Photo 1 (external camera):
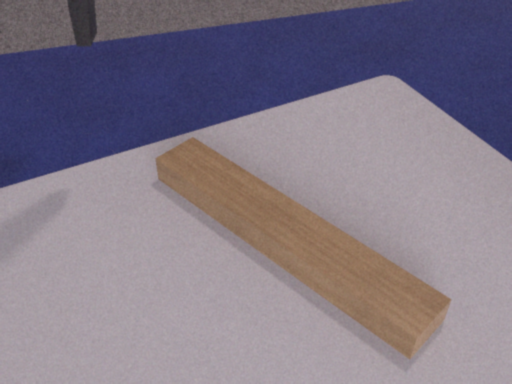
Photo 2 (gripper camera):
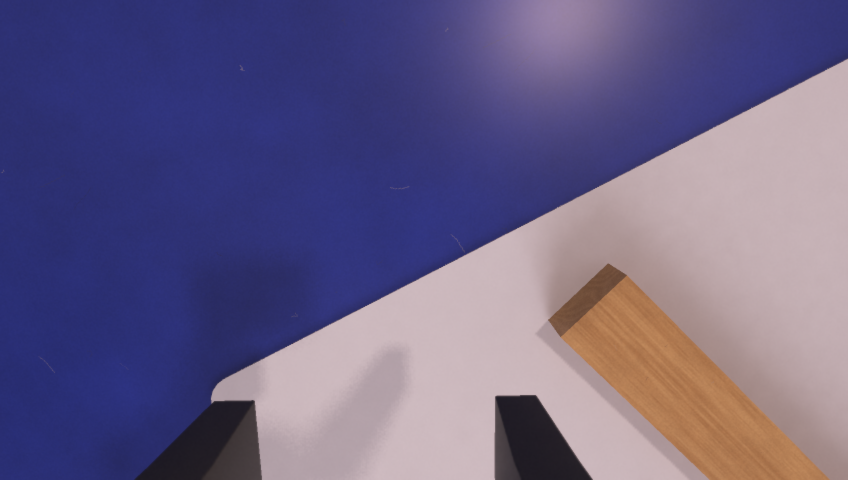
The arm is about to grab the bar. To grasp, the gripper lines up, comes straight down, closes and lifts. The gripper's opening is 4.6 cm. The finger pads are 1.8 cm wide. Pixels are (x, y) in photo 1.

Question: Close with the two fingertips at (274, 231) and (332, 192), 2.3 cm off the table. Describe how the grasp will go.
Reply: The fingers miss it, and close on air.
